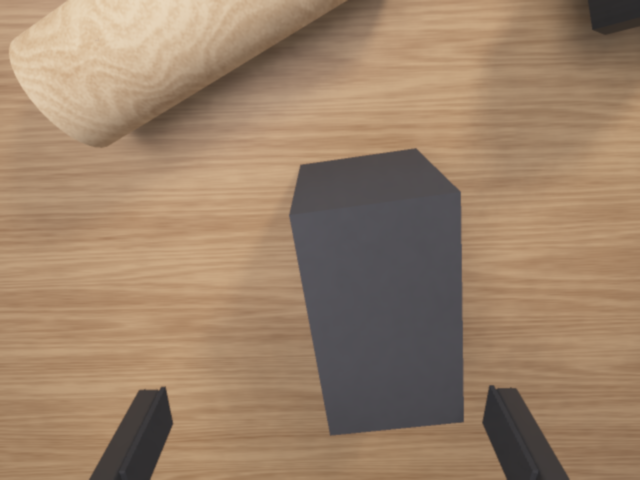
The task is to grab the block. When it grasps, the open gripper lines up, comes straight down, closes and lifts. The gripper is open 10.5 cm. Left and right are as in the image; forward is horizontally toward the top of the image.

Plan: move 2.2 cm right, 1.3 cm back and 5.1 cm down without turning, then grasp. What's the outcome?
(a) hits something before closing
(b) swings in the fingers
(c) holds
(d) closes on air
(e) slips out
c

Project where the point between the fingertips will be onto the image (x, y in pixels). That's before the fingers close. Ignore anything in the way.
(373, 340)
